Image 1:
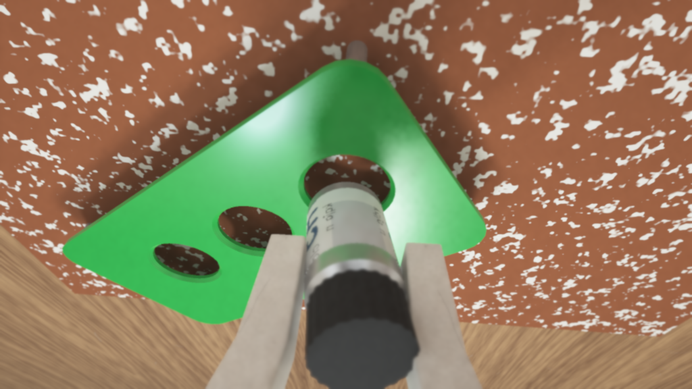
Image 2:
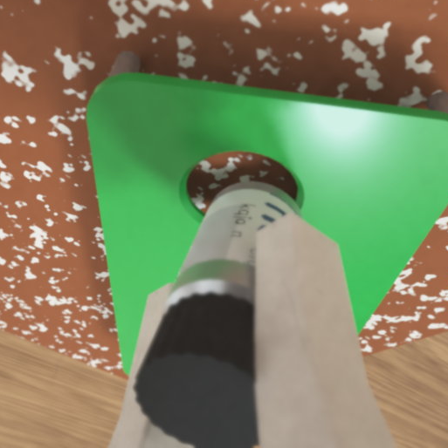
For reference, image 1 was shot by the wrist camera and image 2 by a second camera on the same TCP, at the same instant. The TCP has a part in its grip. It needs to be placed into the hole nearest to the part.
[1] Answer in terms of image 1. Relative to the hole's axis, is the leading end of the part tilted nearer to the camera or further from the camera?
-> further
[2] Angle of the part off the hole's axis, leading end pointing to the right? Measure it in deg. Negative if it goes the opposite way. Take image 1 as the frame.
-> -6
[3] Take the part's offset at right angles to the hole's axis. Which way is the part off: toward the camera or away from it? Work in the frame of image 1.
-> Away from the camera, 5 mm.
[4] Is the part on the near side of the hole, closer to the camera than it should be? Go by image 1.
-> No
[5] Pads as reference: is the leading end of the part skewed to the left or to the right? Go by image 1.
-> left
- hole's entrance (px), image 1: [346, 191]
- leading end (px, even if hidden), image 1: [344, 211]
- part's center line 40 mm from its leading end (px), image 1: [358, 320]
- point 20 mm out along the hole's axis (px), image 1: [341, 249]
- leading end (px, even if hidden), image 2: [256, 219]
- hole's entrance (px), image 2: [240, 197]
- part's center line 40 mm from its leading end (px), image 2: [216, 358]
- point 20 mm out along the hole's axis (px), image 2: [235, 273]
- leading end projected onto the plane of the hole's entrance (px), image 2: [256, 209]
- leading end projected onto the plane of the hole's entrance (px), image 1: [345, 203]
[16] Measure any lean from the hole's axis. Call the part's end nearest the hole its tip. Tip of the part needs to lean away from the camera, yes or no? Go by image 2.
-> No
